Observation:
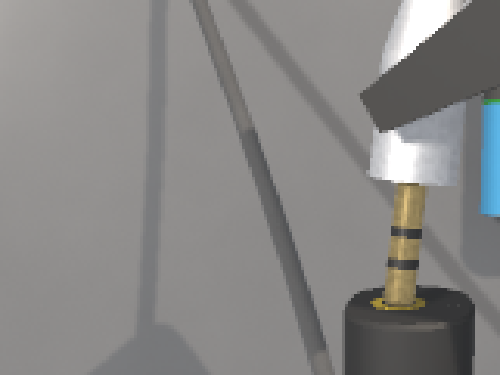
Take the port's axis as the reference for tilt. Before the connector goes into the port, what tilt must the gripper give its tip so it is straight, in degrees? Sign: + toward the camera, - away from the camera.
-5.7°

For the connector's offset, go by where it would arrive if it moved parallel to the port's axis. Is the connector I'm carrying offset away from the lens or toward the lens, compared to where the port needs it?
It's offset toward the lens.

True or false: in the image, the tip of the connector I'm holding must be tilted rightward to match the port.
True
